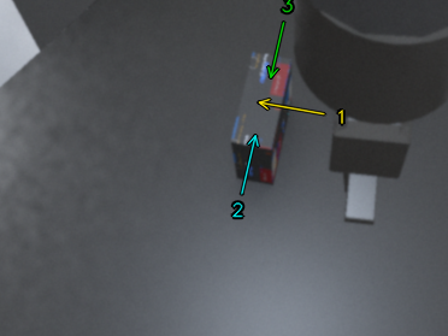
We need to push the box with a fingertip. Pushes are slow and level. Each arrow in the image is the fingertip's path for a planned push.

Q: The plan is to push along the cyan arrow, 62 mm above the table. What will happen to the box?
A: It slides along with almost no turn.
